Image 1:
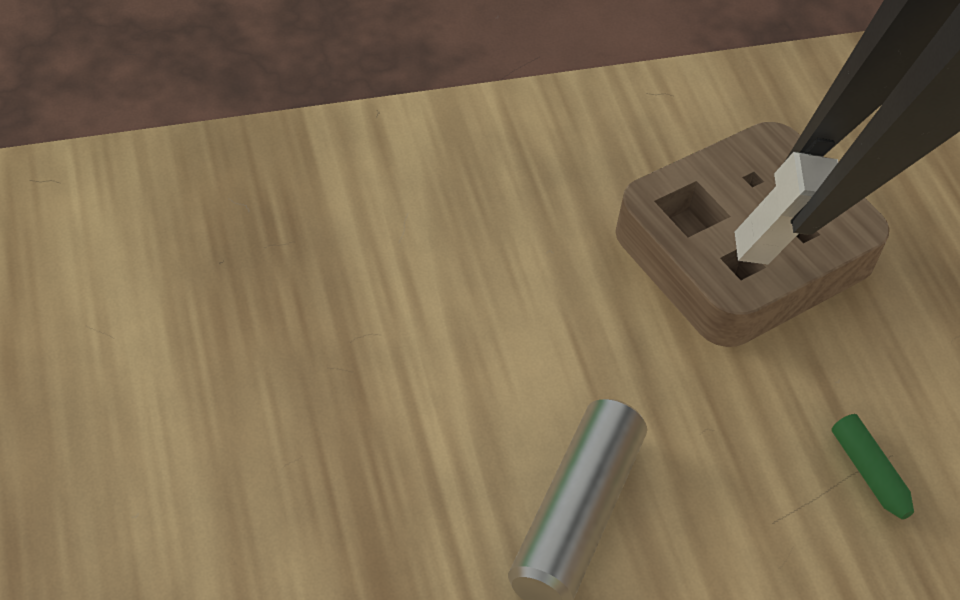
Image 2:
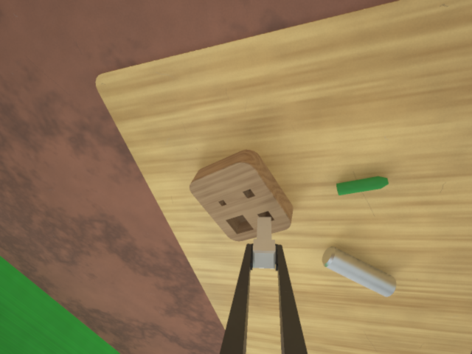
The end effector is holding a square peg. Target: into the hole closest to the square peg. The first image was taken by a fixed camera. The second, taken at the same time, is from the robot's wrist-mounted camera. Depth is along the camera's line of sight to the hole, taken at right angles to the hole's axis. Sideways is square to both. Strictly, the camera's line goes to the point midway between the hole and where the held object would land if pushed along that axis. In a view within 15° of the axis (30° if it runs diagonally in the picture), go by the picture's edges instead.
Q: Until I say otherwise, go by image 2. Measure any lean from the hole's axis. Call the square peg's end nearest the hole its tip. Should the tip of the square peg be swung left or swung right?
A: It should be swung right.
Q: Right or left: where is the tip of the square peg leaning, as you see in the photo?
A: left
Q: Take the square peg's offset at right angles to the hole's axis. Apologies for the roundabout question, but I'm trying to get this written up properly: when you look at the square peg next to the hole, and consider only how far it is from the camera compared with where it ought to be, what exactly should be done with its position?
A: Move it farther from the camera
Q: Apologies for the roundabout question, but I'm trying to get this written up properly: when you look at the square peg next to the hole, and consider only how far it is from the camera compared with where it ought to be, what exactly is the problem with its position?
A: It's too close to the camera
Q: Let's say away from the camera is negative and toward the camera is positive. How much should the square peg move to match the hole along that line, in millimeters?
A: -0.8 mm
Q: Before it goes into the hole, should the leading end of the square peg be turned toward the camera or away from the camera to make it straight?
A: toward
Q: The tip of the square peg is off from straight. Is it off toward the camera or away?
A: away
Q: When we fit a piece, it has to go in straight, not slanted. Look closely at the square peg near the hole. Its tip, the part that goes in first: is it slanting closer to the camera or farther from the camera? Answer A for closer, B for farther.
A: B
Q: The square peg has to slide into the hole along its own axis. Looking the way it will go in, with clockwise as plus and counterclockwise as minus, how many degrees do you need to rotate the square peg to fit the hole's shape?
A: -30°
